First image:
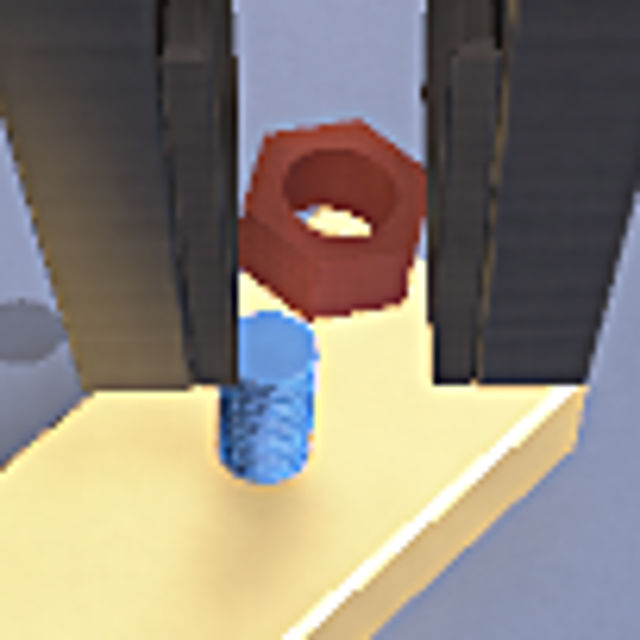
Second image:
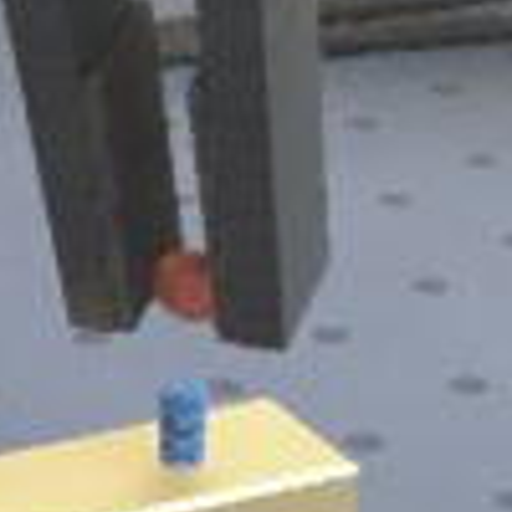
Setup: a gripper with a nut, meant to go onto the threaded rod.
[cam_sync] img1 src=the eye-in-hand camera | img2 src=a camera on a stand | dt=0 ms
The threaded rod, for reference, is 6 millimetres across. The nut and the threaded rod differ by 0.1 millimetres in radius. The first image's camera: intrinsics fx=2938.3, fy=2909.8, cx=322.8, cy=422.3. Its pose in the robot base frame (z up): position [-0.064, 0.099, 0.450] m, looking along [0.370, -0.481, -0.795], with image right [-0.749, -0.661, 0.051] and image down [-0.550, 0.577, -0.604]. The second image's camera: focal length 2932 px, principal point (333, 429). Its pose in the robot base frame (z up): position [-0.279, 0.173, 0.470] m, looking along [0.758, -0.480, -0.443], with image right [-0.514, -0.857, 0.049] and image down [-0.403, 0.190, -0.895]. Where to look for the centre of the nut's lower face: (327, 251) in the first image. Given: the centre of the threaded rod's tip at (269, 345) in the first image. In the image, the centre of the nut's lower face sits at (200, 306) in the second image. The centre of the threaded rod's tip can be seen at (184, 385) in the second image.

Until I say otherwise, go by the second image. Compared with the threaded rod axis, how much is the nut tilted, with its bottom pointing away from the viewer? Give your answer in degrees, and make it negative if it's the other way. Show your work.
If it were straight, the nut would be seen about 66° from end-on
It's seen about 64° from end-on
Its upper end leans 66 - 64 = 2° toward the viewer, so its bottom points away from the viewer
Answer: 2

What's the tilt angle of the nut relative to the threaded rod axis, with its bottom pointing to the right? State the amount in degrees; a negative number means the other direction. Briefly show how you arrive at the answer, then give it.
Bottom at (200, 306)
10 mm back along its center line: (209, 229)
If it were straight, that would be at (202, 228)
The difference has a component of 6.6 px to the right
At about 8.49 px/mm, that's 6.6 / 8.49 = 0.8 mm
Its upper end leans asin(0.8 / 10) = 5° that way, so its bottom points to the left
Answer: -5

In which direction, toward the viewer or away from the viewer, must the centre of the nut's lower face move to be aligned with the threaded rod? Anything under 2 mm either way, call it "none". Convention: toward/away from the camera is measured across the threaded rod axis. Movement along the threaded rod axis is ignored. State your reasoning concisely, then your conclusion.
The second image: bottom at (200, 306), threaded rod at (184, 385)
The first image: bottom at (327, 251), threaded rod at (269, 345)
Let g be the gap along the axis, d the offset away from the second image's camera, and s the offset to the right in the second image
s ≈ 1.6 mm
In the second image it looks 9.5 mm out along the axis: 0.9 g + 0.43 d = 9.5
In the first image it looks 5.4 mm out along the axis: 0.63 g + 0.73 d + 0.28 s = 5.4
Solving: g = 12.4 mm, d = -4.0 mm
Answer: Away
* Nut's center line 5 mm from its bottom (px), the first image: (339, 192)
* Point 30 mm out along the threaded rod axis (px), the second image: (191, 155)
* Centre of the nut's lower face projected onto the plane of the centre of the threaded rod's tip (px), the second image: (197, 398)
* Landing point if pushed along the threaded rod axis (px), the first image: (316, 388)
